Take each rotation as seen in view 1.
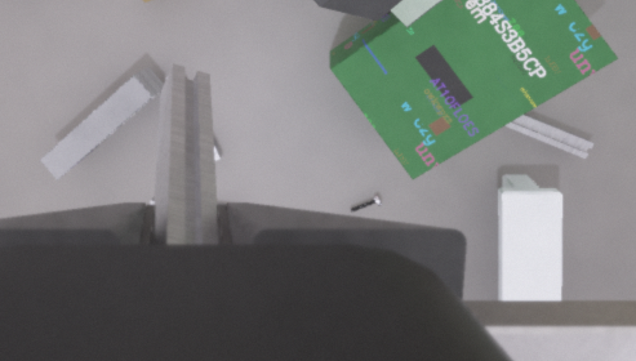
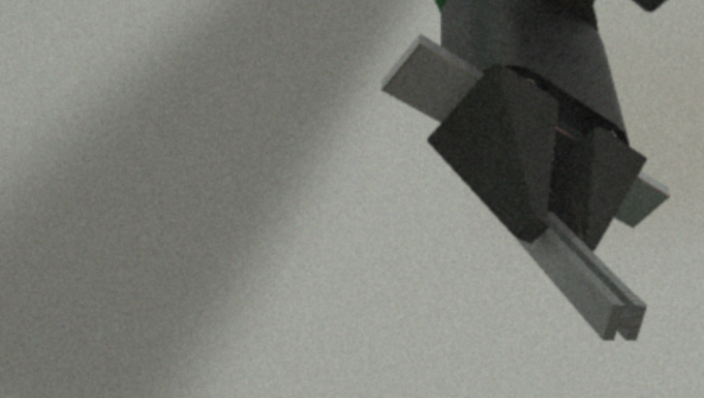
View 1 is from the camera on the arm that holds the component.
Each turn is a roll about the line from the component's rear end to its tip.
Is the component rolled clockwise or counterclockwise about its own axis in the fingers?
clockwise

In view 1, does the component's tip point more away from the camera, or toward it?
away
